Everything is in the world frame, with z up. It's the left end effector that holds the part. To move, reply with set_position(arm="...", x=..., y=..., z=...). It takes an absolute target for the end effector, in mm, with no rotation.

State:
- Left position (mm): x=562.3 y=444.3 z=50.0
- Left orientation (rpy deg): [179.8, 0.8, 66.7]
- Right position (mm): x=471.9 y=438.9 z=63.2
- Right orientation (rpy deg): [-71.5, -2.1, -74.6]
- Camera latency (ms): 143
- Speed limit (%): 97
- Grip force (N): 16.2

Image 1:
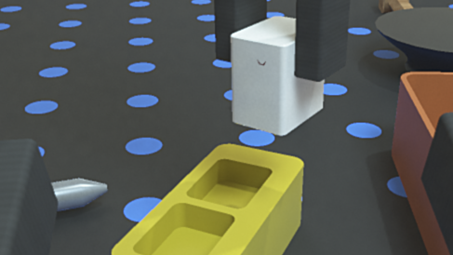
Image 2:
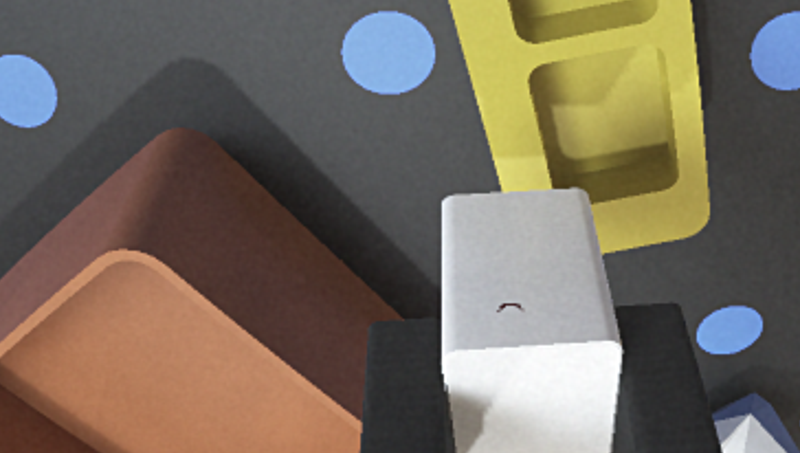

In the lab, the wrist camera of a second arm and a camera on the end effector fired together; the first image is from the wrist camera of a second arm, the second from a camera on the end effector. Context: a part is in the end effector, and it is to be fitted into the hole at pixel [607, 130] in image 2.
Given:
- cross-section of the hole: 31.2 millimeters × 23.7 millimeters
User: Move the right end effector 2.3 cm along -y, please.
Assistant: set_position(arm="right", x=471.9, y=415.9, z=63.2)
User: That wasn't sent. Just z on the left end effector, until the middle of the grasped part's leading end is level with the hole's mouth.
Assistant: set_position(arm="left", x=562.3, y=444.3, z=18.9)
